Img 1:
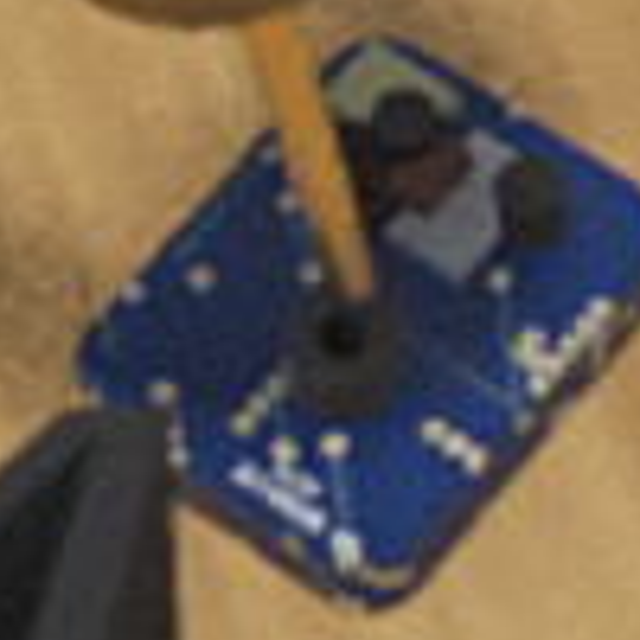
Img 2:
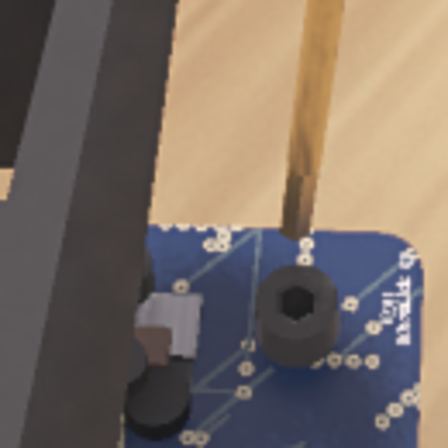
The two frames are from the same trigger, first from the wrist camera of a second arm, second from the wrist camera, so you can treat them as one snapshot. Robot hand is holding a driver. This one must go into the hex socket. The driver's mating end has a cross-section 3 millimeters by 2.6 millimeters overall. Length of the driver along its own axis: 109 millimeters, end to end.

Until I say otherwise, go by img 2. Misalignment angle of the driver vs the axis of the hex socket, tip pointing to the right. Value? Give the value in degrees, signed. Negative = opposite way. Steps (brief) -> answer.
Tip at (294,228)
20 mm back along its center line: (313,87)
If it were straight, that would be at (288,85)
The difference has a component of 24.9 px to the right
At about 12.3 px/mm, that's 24.9 / 12.3 = 2.0 mm
Its back end leans asin(2.0 / 20) = 6° that way, so its tip points to the left
Answer: -6
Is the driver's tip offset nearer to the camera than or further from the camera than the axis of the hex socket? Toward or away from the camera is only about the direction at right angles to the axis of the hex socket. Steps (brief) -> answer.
Img 2: tip at (294,228), hex socket at (296,300)
Img 1: tip at (353,280), hex socket at (340,334)
Let g be the gap along the axis, d the offset away from img 2's camera, and s the offset to the right in img 2
s ≈ 0.1 mm
In img 2 it looks 6.0 mm out along the axis: 0.53 g + 0.85 d = 6.0
In img 1 it looks 3.1 mm out along the axis: 0.49 g - 0.56 d - 0.67 s = 3.1
Solving: g = 8.5 mm, d = 1.8 mm
Answer: further
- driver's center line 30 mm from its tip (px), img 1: (274,39)
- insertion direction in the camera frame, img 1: [0.02, 0.45, 0.89]
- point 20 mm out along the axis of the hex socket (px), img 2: (290,166)
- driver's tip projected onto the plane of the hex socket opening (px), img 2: (297,283)
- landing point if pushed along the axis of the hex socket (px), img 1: (363,348)
